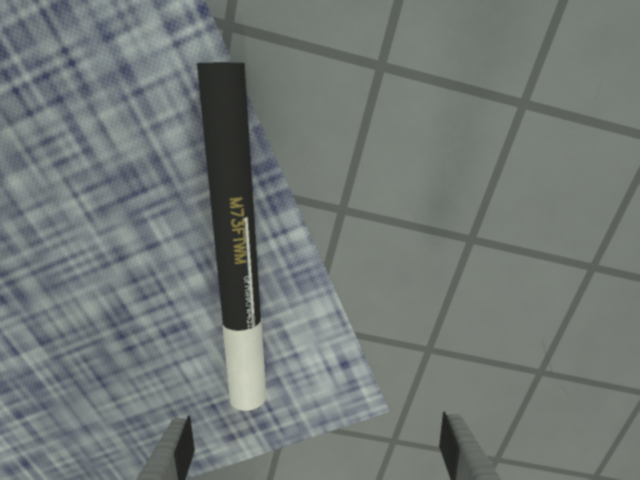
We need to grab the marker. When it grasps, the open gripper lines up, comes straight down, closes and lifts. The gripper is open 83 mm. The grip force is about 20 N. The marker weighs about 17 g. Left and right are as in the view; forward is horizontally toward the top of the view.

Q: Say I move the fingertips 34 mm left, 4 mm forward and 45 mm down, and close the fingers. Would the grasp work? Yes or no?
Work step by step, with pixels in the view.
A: Open fingertips: (140, 345) and (334, 343)
Their height above the table: 8 mm
Way in: clear.
The fingers overlap it by 8 mm from their tips.
Width at the pads: 15 mm
Once gripped, the pads press on it about 5° from head-on.
Weight: about 17 g
Center of mass: (236, 255), 41 mm horizontally from the middle of where it's gripped
The pads can hold that.
Answer: Yes
